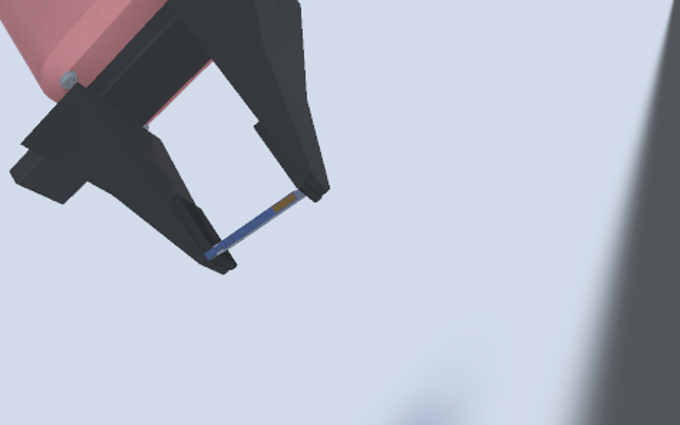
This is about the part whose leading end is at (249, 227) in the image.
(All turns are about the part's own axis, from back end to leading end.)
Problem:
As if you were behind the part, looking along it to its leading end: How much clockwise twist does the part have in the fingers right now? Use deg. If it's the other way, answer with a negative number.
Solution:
-5

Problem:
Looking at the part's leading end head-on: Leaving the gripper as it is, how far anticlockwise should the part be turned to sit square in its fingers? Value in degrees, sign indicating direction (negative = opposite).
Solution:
5

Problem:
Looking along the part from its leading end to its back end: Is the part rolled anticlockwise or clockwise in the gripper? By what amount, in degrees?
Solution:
5° clockwise

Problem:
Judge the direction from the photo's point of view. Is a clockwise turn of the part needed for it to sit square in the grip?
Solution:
no
